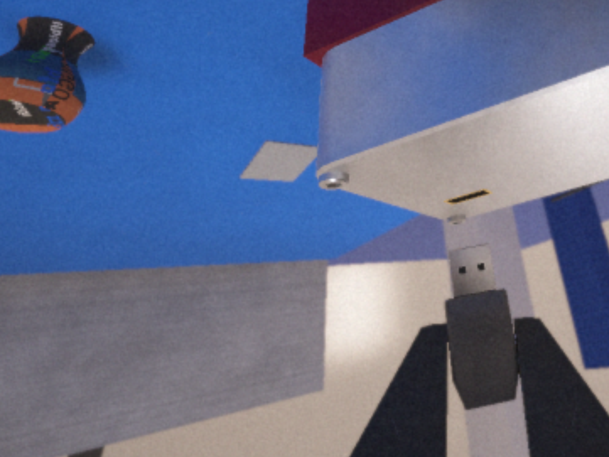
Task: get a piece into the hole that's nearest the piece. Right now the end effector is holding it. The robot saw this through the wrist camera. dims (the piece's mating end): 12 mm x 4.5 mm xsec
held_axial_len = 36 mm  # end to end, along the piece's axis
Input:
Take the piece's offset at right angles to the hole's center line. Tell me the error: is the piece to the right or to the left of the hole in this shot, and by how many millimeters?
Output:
To the left, 1.9 millimeters
